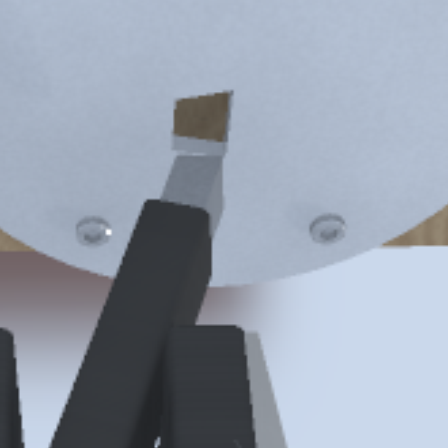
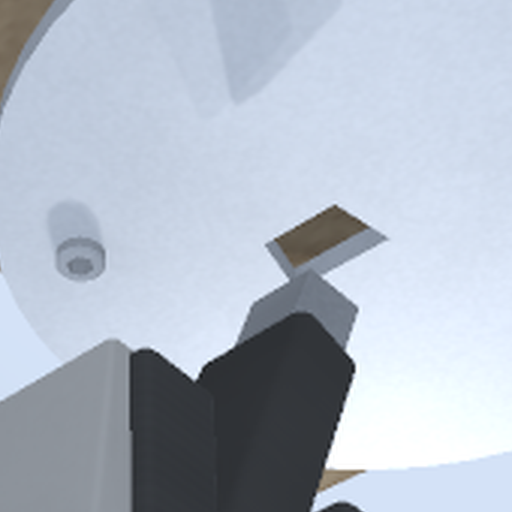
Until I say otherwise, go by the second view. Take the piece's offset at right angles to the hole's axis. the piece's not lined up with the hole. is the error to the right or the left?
to the left
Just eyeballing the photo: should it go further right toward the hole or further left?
It should go further right.
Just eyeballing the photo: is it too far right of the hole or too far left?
It's too far left.
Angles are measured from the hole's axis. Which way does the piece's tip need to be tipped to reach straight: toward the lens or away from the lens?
Toward the lens, by 13°.
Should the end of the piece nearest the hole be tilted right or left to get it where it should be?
left
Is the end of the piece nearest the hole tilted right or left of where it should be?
right
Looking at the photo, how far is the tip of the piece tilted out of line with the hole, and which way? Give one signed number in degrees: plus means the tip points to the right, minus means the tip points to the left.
15°
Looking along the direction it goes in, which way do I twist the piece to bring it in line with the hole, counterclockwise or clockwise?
Twist it 5° clockwise.
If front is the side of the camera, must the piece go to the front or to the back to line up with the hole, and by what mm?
To the front, 1 mm.
